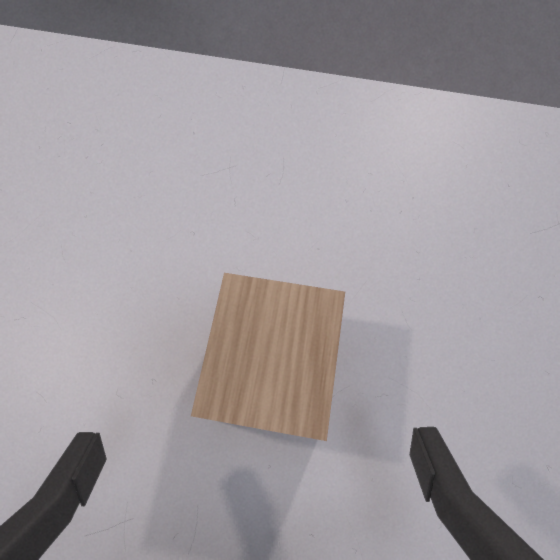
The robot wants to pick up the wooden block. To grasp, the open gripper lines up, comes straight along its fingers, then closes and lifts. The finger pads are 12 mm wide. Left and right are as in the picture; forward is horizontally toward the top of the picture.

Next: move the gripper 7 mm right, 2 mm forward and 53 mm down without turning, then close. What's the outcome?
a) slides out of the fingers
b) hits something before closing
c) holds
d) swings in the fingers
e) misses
a

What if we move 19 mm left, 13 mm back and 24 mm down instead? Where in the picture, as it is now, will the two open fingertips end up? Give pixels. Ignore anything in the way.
(76, 481) and (346, 477)

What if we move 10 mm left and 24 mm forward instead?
(85, 372) and (375, 367)

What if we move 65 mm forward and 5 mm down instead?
(132, 267) and (389, 263)
